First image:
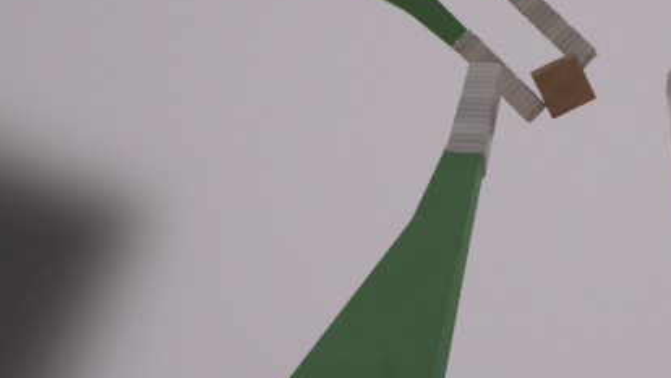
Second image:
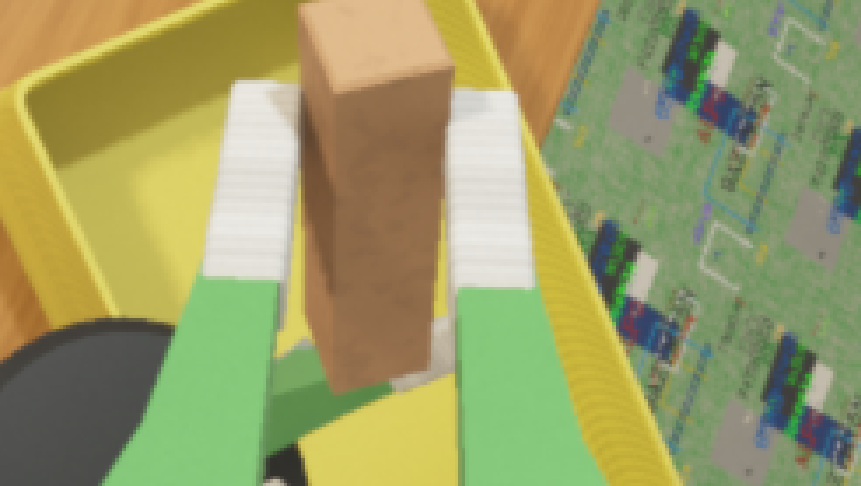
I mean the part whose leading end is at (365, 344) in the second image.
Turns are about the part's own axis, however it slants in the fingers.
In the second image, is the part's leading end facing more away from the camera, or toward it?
Away
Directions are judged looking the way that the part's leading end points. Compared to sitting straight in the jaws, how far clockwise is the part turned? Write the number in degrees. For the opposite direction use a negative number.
-20
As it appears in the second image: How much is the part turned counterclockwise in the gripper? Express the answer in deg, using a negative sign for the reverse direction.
20
